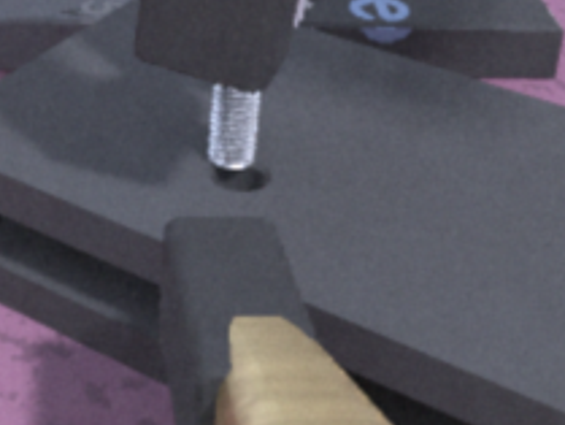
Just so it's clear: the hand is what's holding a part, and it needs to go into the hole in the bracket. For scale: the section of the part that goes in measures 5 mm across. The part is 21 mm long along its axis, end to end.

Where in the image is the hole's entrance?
(239, 174)
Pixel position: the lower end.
(230, 157)
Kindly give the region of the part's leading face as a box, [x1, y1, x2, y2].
[208, 146, 252, 169]
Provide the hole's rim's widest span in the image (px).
55 px
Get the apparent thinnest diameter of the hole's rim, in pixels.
29 px
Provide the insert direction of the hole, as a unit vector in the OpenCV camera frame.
[0.00, 0.89, 0.46]
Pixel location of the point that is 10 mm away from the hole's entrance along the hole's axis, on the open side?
(246, 92)
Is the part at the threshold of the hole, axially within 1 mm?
yes
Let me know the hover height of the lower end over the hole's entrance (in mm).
0.2 mm
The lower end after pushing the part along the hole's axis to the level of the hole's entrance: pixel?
(230, 159)
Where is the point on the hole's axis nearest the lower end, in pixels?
(239, 172)
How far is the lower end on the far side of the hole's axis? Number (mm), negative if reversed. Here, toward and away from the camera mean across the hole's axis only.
2.9
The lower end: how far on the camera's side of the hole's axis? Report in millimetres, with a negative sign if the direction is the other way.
-2.9
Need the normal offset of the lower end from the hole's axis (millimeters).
3.1 mm
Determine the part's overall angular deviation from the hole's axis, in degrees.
1 degree
